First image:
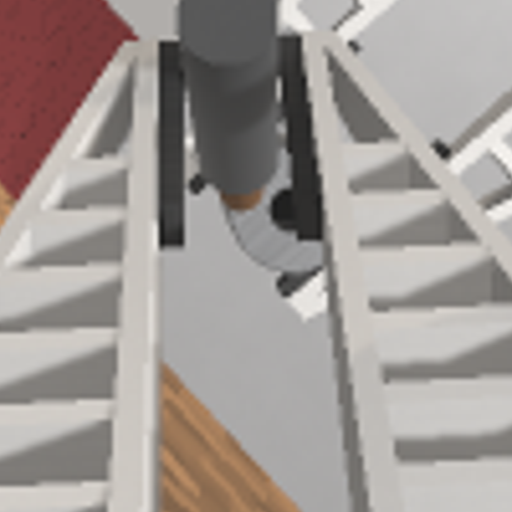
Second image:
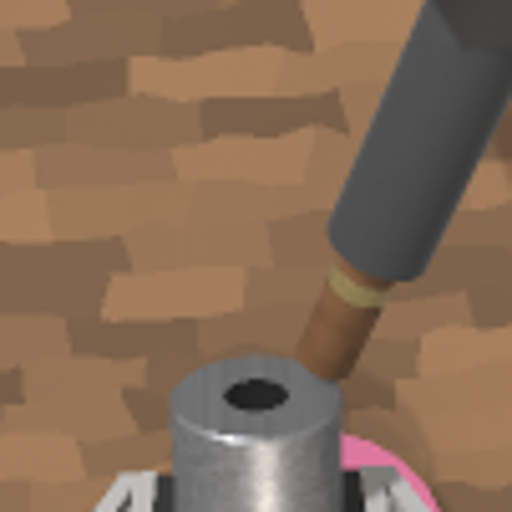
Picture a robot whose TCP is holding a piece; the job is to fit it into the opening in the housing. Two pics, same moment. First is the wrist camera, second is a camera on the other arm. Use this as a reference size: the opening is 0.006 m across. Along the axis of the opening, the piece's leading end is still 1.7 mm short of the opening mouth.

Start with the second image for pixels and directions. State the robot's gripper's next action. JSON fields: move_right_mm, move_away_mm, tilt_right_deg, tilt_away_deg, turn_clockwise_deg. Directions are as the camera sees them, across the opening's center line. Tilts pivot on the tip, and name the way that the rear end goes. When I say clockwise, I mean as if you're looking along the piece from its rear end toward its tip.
{"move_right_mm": -6.3, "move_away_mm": -3.3, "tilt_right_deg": -20, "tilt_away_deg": 12, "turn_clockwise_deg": 0}
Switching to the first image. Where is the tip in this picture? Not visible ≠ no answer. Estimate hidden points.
(241, 190)
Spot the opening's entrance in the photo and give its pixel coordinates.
(293, 209)
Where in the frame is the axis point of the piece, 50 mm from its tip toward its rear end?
(229, 40)
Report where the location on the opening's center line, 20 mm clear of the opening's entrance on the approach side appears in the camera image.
(308, 228)
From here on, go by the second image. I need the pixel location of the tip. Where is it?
(323, 360)
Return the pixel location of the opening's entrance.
(256, 395)
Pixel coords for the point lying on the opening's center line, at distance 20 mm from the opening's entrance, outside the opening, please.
(251, 190)
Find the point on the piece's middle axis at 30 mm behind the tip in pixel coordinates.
(448, 92)
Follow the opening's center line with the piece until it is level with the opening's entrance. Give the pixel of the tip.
(323, 376)
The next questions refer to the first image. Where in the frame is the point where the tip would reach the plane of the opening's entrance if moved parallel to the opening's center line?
(240, 188)
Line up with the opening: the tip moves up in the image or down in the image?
Down
